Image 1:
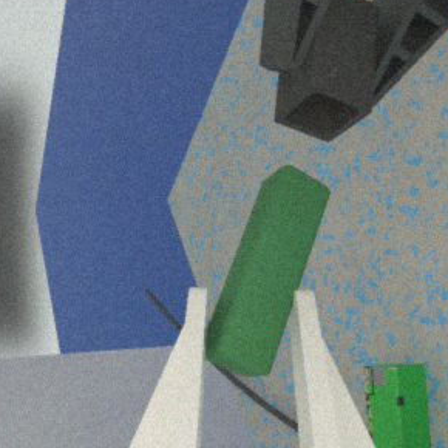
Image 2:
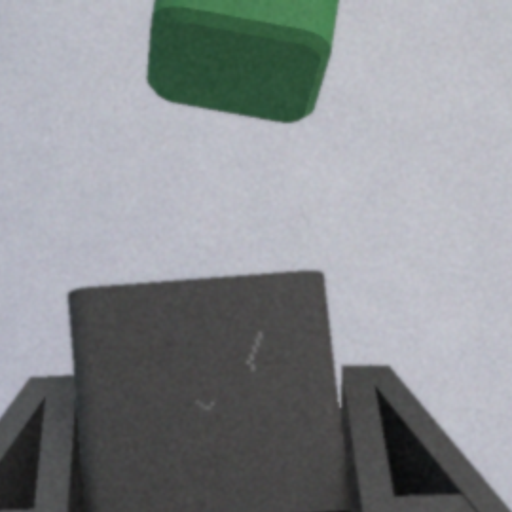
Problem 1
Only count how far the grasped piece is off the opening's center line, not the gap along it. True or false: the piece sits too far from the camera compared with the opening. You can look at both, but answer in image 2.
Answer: True
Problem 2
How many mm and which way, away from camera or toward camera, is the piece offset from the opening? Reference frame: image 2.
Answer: 0.7 mm away from the camera.
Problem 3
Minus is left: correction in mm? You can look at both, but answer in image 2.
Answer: -3.9 mm
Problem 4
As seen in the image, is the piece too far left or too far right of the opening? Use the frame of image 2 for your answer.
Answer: Too far right
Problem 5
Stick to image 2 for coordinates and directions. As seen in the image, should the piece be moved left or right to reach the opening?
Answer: Left
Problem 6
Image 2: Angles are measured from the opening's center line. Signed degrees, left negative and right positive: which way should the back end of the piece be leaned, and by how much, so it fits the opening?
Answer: -14.0°
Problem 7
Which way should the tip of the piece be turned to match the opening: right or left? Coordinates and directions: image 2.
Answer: Right
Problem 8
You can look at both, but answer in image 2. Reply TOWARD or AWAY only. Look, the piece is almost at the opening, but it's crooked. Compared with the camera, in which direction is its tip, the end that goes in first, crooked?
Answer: TOWARD
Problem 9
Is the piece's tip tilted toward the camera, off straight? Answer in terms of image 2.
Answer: Yes.
